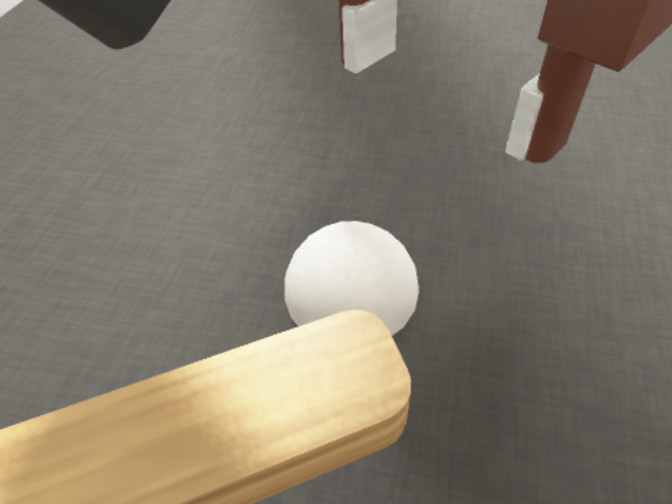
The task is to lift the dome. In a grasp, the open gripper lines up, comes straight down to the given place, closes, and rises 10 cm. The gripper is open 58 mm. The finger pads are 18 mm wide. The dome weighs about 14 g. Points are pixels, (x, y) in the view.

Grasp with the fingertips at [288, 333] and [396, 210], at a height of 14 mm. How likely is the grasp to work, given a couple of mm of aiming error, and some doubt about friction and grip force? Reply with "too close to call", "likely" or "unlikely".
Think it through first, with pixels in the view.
Way in: clear.
The fingers overlap it by 8 mm from their tips.
They meet a corner or a slope.
That's too steep for friction to hold.
Answer: unlikely
